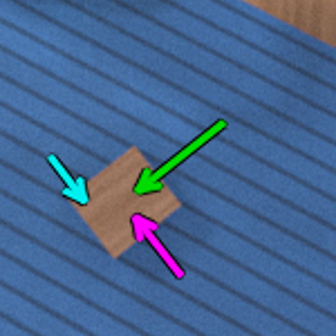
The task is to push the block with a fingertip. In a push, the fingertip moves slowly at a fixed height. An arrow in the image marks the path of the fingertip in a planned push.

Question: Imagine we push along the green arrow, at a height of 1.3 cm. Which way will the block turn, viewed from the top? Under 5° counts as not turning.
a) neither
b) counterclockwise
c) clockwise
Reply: a
